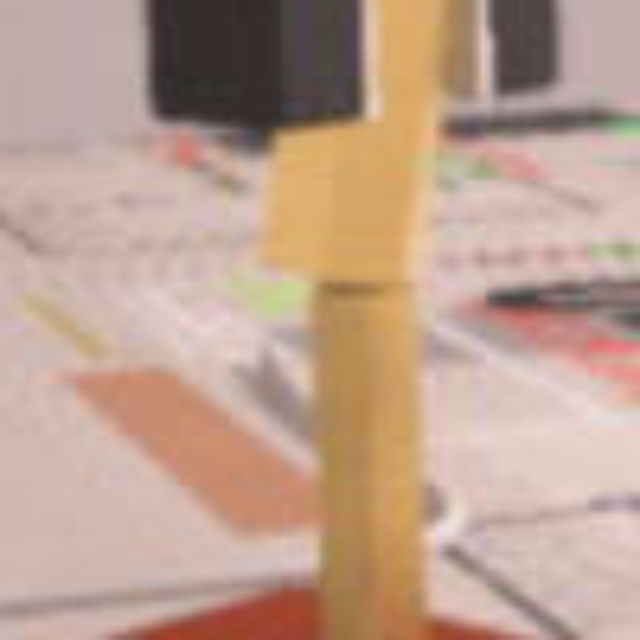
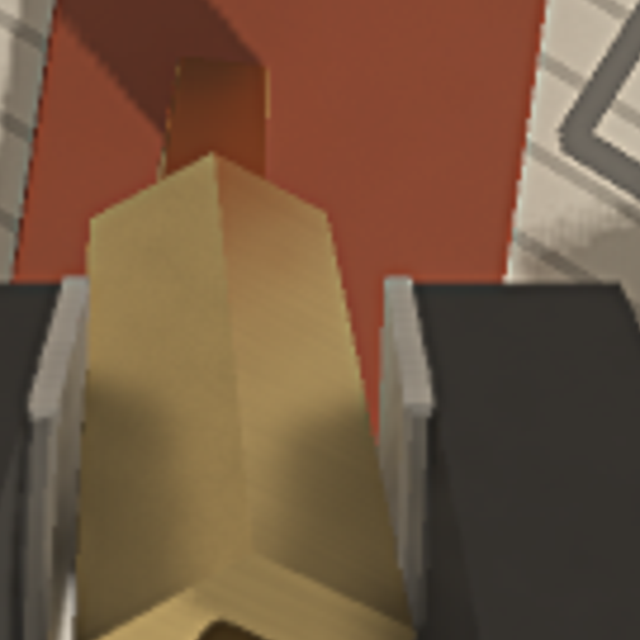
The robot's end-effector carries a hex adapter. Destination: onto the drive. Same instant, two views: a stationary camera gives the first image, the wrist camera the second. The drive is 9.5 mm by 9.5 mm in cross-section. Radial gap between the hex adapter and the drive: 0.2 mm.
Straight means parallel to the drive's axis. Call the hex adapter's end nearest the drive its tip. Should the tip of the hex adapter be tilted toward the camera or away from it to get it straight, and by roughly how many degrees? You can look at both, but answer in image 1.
Toward the camera, 2°

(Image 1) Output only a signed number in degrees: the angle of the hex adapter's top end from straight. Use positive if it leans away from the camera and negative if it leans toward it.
-2

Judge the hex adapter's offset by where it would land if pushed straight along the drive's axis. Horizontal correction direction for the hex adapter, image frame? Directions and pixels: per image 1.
right

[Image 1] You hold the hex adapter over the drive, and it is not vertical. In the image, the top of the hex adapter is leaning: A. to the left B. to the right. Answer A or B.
B

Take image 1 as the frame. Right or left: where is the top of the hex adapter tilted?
right

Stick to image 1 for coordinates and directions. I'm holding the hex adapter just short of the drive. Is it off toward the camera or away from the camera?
It's off away from the camera.

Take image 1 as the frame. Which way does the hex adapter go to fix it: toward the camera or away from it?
Toward the camera, 3.5 mm.

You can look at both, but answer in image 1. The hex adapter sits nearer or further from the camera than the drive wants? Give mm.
Further, 3.5 mm.
